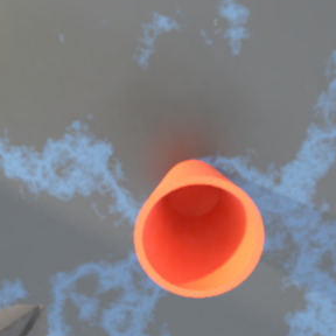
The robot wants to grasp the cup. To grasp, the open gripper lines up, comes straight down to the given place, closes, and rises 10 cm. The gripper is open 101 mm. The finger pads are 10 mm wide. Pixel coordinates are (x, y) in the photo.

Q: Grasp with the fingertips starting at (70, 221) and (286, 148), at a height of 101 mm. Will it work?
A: No
